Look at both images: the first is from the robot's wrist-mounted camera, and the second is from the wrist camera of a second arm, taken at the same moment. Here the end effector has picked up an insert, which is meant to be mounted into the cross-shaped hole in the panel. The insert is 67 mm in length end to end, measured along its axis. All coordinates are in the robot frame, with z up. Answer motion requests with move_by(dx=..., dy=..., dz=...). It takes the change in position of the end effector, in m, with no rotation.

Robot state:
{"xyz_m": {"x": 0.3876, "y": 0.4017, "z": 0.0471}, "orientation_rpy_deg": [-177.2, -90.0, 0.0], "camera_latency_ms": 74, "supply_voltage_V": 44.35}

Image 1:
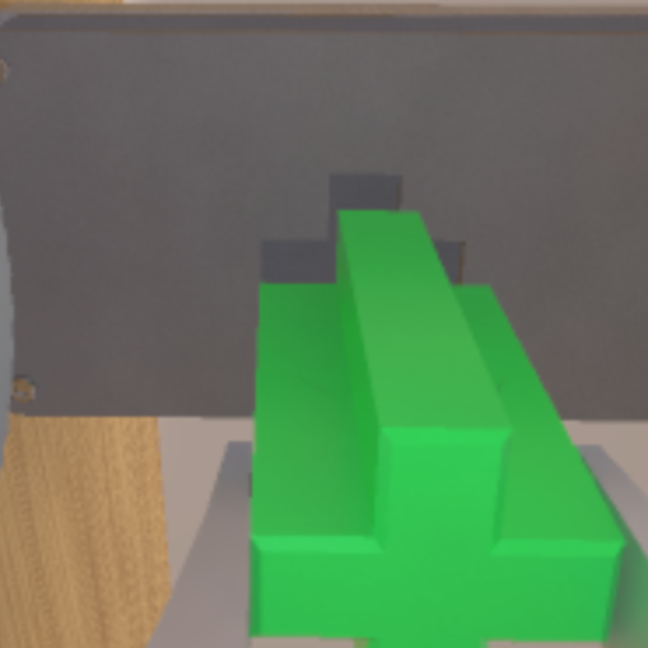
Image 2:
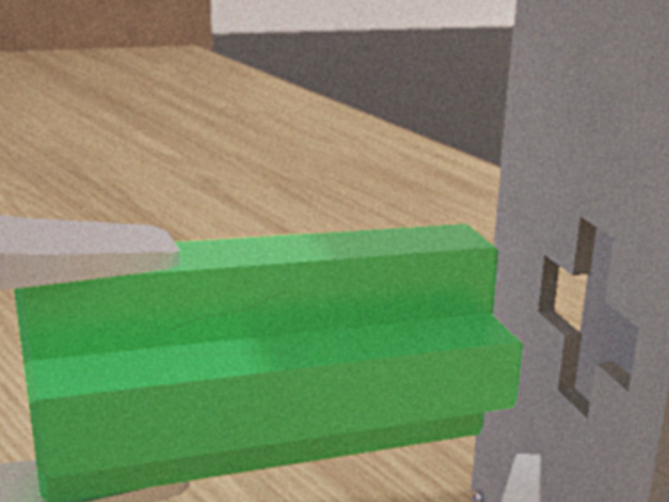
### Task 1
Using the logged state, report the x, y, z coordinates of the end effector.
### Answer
{"x": 0.3876, "y": 0.4017, "z": 0.0471}
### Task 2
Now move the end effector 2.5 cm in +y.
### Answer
move_by(dx=0.0000, dy=0.0250, dz=0.0000)
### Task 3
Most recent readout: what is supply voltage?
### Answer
44.35 V
